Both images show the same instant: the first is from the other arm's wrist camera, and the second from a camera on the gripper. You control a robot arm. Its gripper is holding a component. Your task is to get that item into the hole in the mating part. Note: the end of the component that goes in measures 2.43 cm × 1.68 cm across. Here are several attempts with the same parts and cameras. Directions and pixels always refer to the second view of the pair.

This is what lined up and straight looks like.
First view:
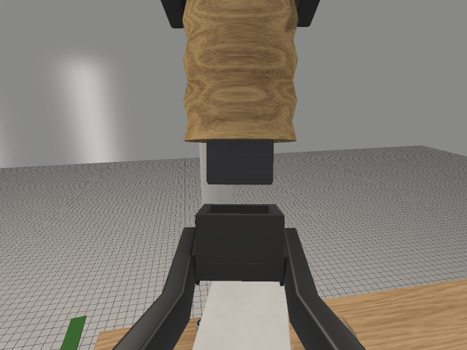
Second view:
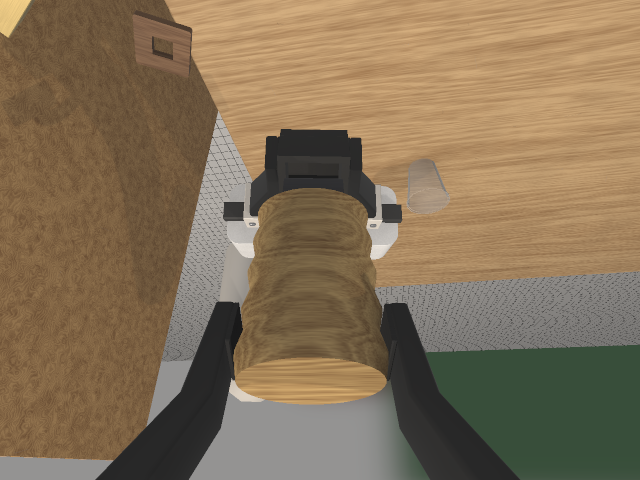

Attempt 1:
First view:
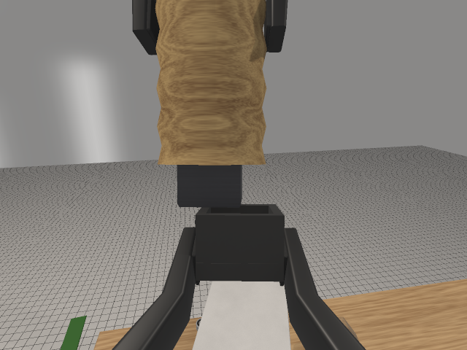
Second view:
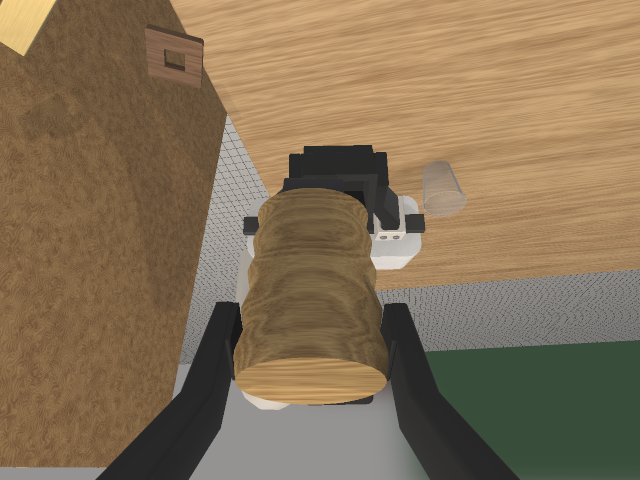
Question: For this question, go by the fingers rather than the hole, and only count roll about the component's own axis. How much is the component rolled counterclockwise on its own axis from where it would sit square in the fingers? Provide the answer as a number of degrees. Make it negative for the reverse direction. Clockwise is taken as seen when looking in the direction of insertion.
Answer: 0

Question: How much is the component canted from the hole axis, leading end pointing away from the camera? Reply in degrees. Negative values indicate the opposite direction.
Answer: 0
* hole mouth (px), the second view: (339, 197)
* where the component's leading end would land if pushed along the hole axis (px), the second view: (313, 191)
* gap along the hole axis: 1 mm

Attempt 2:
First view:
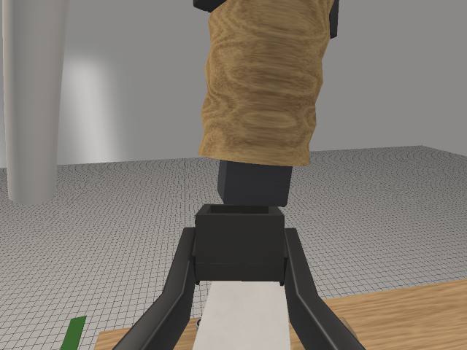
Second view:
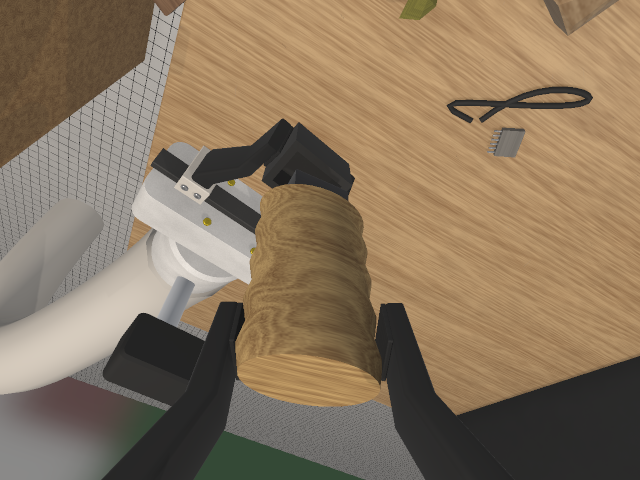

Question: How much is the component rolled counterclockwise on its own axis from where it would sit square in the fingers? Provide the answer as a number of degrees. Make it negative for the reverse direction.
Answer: -27

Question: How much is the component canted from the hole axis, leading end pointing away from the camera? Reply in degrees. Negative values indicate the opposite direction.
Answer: -9
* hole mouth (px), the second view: (307, 183)
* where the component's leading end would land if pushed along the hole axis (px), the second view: (313, 189)
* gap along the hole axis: 4 mm
